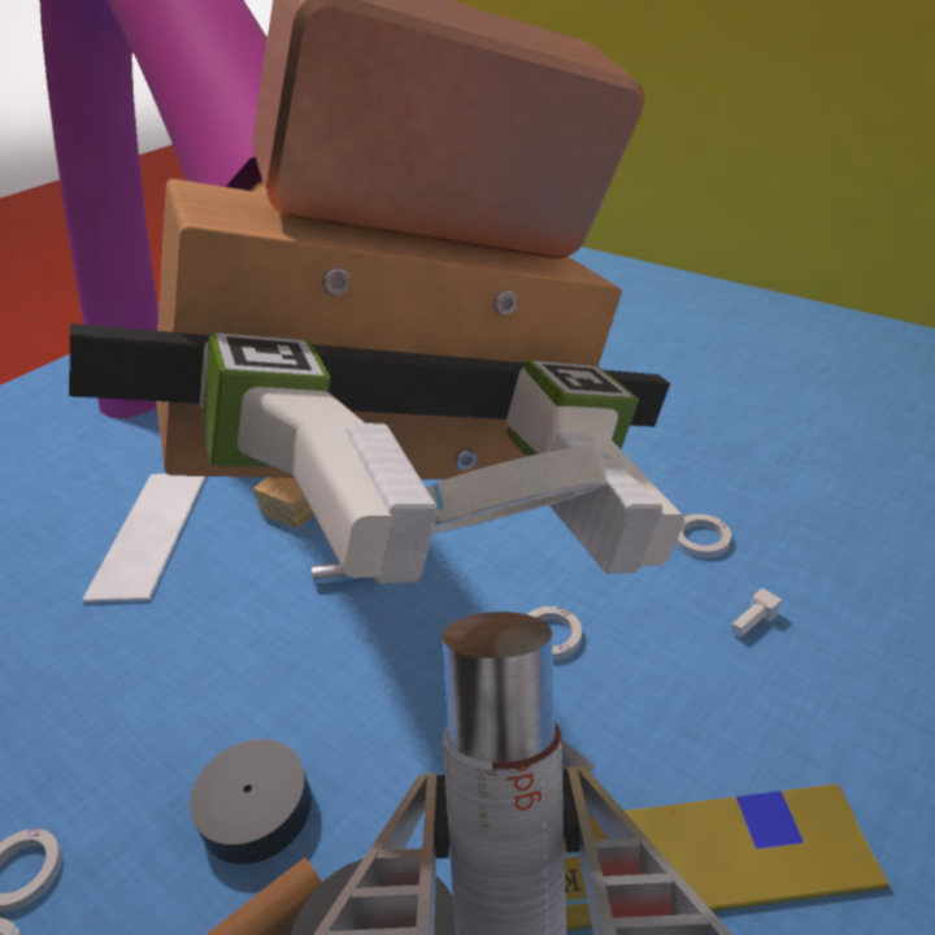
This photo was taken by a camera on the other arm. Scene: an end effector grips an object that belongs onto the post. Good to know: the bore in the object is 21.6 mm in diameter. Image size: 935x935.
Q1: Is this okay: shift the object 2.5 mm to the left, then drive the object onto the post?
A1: No. Tilt the object's rear end 13° to the right and 20° toward the viewer, pivoting on its leading end. Then make that move, and guide it straight on.
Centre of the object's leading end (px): [508, 511]
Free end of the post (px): [497, 633]
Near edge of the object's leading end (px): [500, 505]
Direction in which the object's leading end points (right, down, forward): [0.25, 0.96, -0.12]
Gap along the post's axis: 20.2 mm
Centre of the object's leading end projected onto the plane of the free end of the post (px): [513, 636]
